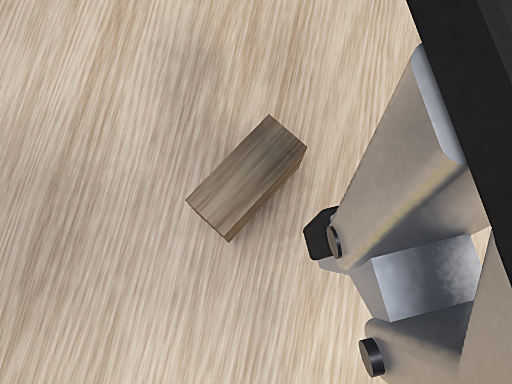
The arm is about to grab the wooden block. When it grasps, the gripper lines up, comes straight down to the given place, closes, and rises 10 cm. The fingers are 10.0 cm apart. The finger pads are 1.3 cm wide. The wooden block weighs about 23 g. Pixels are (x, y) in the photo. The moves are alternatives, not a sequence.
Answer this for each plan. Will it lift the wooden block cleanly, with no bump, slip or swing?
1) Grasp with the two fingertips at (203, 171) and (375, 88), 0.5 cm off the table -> No.
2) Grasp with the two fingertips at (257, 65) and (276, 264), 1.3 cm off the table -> Yes.
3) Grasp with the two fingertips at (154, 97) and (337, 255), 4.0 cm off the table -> No.
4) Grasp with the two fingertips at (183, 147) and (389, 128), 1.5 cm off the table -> No.
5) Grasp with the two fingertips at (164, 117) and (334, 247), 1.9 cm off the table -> Yes.
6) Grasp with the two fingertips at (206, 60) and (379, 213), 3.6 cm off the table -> No.
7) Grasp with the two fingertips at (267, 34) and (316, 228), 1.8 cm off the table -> No.
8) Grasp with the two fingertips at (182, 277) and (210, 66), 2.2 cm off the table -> No.
